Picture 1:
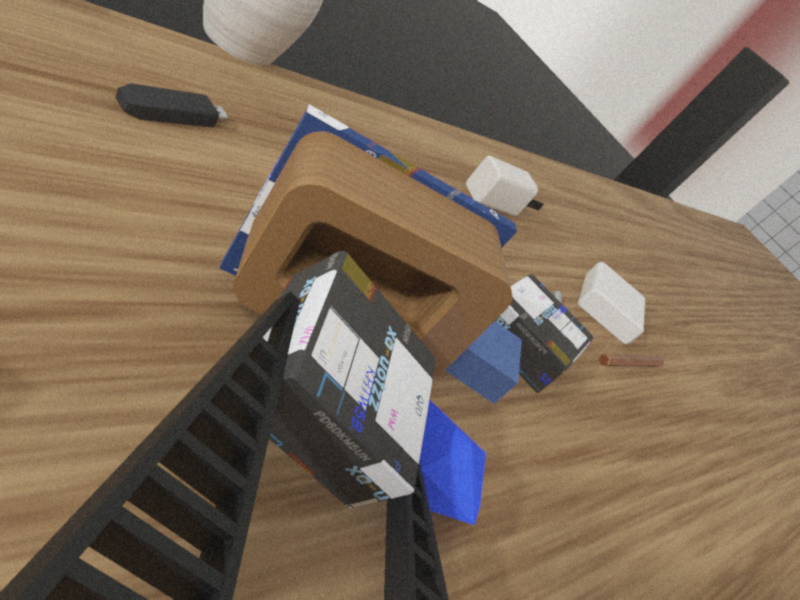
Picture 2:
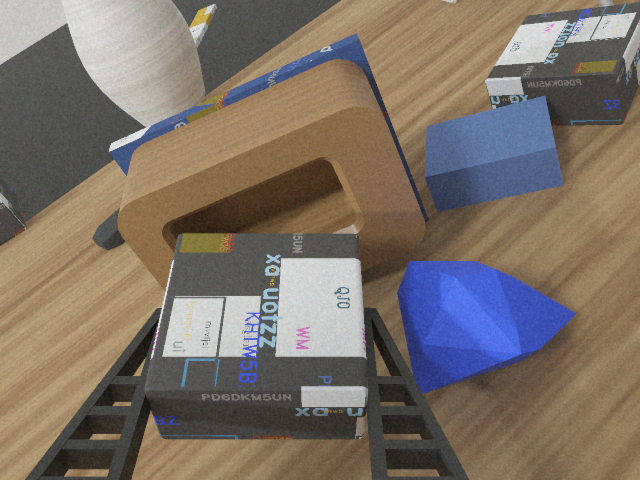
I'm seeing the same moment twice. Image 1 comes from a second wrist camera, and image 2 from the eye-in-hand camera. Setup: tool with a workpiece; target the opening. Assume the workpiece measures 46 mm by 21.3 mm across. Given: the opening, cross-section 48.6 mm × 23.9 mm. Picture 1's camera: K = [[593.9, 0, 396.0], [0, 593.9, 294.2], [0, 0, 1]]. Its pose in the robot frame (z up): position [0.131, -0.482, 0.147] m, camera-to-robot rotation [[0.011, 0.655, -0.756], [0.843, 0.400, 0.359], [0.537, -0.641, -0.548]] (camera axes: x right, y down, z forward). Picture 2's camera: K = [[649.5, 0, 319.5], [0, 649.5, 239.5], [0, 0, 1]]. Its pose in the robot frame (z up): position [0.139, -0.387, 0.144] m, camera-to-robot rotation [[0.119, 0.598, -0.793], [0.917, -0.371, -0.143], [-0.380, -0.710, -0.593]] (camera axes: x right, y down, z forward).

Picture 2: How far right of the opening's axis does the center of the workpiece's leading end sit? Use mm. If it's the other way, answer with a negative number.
1
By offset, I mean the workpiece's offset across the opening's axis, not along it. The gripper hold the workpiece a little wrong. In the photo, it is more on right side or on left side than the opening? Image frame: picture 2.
Right side
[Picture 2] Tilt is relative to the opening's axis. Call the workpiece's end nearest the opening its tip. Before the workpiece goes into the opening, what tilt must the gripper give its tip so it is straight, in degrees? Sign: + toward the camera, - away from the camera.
-8°
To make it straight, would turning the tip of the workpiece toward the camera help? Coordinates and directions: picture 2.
No
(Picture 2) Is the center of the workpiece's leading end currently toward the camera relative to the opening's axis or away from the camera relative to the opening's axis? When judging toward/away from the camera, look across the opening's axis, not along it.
away
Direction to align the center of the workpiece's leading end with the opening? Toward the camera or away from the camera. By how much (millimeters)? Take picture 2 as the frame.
toward, 2 mm
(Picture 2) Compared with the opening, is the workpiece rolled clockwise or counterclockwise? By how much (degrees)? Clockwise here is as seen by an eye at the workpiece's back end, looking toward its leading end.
clockwise, 22°
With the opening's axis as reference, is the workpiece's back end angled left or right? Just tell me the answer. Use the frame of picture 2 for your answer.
left
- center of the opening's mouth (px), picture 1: [369, 287]
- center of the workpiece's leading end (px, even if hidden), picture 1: [364, 319]
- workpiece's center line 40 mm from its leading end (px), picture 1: [330, 429]
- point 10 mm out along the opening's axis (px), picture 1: [368, 309]
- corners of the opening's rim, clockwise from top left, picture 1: [316, 224], [456, 293], [413, 340], [279, 280]
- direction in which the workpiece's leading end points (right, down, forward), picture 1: [0.17, -0.63, 0.76]
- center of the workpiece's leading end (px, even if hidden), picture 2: [270, 260]
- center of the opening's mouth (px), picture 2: [264, 227]
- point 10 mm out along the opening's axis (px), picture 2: [266, 249]
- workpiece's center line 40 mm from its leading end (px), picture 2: [260, 392]
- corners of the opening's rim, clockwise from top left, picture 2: [165, 229], [329, 160], [360, 226], [207, 287]
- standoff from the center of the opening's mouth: 13 mm
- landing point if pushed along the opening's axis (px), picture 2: [267, 232]
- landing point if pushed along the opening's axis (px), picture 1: [366, 291]
